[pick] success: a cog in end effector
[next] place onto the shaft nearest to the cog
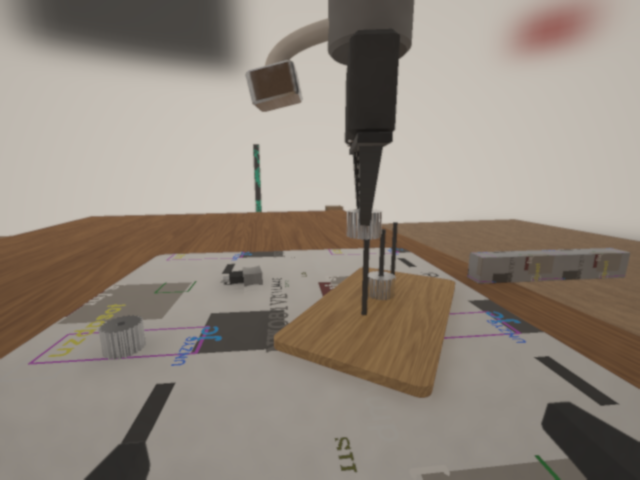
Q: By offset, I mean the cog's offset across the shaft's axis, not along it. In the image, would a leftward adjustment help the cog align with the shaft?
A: No
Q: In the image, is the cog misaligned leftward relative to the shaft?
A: Yes
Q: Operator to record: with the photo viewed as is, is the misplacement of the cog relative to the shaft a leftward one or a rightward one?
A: Leftward
